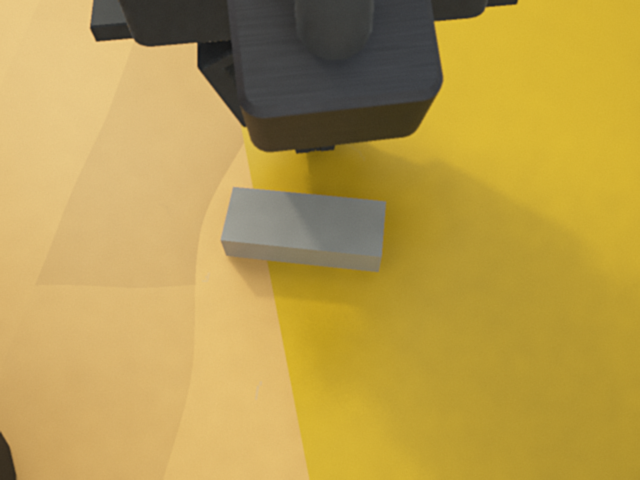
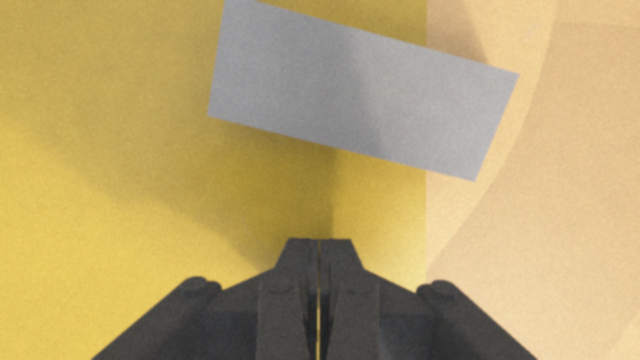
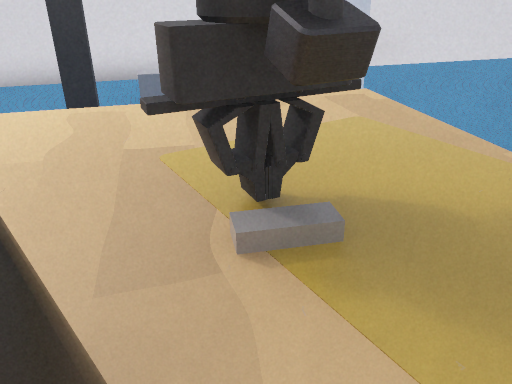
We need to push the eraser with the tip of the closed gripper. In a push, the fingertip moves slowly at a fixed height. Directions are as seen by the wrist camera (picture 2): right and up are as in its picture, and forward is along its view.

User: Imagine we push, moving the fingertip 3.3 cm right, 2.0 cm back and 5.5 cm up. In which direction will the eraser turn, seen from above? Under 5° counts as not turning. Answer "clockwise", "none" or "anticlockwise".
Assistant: anticlockwise

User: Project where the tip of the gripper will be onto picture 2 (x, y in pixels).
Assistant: [486, 30]

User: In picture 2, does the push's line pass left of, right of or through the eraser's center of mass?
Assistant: Right of it

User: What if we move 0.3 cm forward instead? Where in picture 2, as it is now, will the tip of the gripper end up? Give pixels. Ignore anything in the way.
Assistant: [319, 277]
